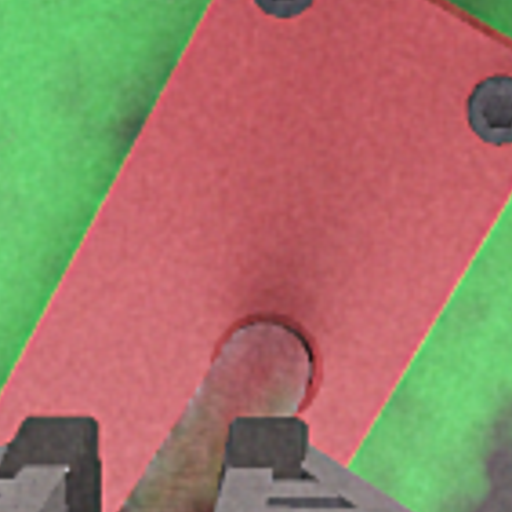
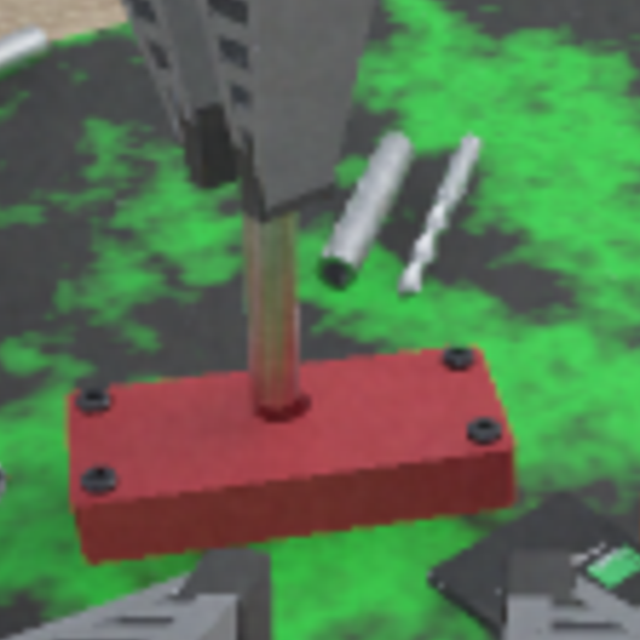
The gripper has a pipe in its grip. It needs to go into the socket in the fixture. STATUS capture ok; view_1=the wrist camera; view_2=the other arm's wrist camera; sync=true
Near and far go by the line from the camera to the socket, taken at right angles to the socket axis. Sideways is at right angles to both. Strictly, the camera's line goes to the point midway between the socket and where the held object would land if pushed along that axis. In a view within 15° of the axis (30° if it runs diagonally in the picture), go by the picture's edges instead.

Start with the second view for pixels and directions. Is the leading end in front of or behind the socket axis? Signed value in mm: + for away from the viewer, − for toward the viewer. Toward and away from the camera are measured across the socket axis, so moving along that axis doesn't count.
0

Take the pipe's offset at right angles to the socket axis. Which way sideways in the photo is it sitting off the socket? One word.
left

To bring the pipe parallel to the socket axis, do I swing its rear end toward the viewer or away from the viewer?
away
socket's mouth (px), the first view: (267, 368)
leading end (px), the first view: (264, 368)
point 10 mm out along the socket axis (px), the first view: (257, 394)
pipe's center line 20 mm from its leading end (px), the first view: (231, 429)
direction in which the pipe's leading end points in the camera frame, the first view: [0.14, -0.30, 0.94]
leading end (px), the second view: (275, 392)
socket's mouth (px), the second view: (280, 404)
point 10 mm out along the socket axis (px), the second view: (276, 362)
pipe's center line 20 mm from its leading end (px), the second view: (272, 307)
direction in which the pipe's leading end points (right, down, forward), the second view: [-0.06, 0.73, 0.68]
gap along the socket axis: 3 mm
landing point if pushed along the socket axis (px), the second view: (276, 405)
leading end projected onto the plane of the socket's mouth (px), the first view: (267, 360)

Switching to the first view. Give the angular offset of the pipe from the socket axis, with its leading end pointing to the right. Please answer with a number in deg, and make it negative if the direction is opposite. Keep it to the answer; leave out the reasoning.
3

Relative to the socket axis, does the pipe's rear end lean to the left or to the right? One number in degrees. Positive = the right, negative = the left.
-3

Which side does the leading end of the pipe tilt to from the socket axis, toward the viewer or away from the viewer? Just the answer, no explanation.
toward

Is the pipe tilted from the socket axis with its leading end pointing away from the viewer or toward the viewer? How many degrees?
toward, 2 deg
